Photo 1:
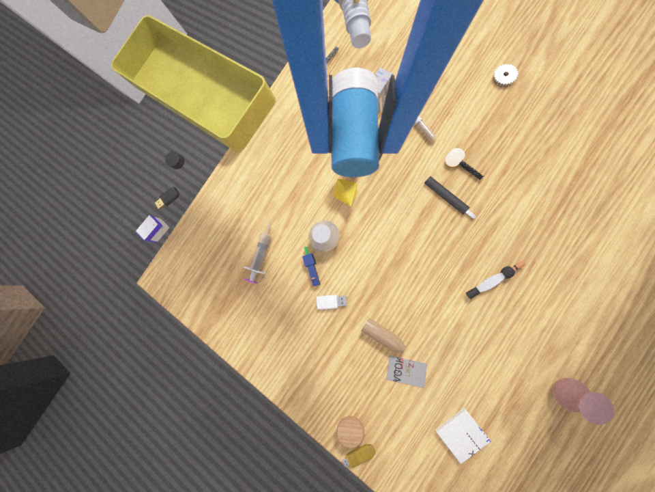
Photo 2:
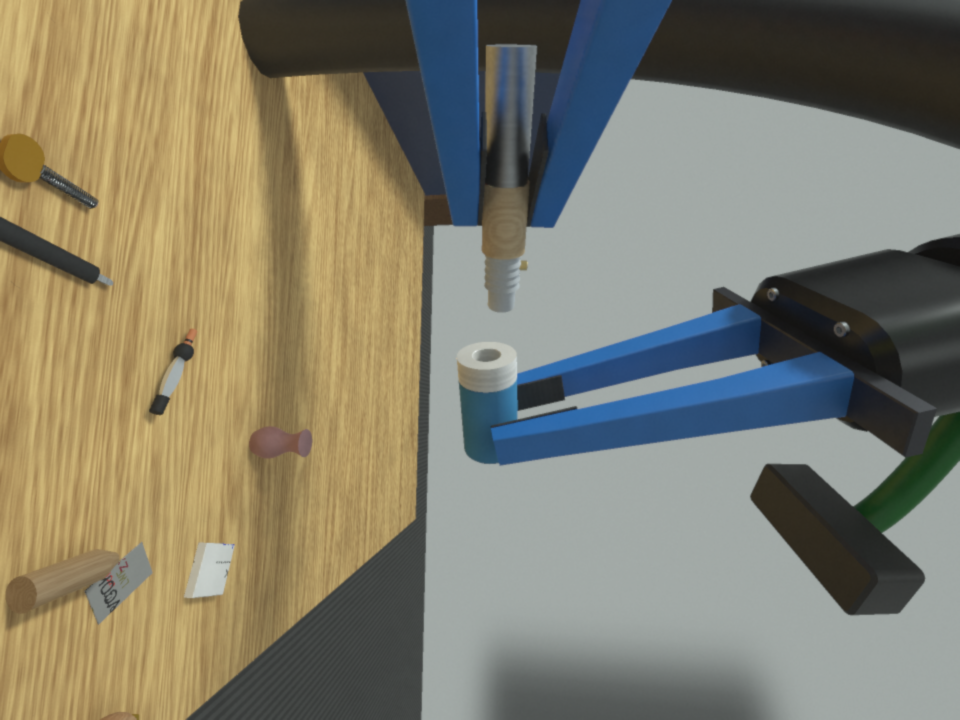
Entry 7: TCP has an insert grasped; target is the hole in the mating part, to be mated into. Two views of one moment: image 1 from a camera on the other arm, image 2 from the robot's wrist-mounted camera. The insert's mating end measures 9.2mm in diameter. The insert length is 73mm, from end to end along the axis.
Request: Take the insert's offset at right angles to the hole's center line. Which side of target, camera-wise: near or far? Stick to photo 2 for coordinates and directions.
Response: Far.

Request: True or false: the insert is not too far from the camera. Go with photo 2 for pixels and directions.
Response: False

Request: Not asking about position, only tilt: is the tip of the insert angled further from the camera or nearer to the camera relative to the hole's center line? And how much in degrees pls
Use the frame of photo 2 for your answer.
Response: Further, 9°

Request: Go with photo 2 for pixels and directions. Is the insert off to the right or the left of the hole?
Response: It's off to the right.

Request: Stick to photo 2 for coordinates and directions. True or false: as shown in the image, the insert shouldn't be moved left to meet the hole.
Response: False

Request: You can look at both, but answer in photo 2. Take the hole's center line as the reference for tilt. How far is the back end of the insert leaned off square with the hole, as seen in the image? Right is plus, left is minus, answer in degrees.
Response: 3°

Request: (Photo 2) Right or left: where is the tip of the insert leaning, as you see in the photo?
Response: left
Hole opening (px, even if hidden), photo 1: (354, 84)
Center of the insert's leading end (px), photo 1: (361, 41)
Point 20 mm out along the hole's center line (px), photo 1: (353, 45)
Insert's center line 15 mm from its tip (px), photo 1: (355, 11)
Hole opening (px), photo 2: (486, 354)
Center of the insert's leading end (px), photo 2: (501, 306)
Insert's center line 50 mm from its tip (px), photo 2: (507, 148)
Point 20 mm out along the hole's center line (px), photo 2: (483, 301)
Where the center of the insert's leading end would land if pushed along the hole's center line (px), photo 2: (502, 349)
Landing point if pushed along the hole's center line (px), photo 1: (361, 75)
